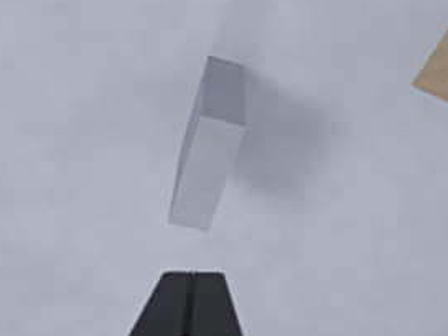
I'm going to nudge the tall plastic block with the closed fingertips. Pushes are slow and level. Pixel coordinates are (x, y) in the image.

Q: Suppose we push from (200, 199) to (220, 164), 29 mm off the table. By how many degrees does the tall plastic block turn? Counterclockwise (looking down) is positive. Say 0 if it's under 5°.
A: 17
